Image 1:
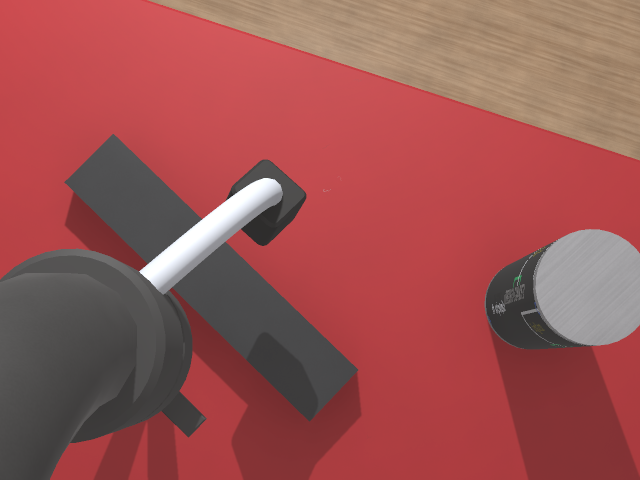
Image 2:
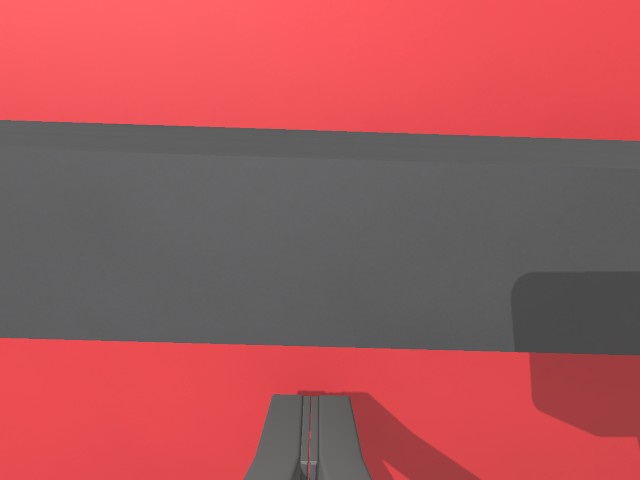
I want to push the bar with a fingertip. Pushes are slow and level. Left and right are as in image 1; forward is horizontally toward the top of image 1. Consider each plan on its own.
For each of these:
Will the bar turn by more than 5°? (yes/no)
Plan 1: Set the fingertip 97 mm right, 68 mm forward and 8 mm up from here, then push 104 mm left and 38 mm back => no
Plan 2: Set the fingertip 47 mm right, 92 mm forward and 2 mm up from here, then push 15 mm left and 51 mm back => no
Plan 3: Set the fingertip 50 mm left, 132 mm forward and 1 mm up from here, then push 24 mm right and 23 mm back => no
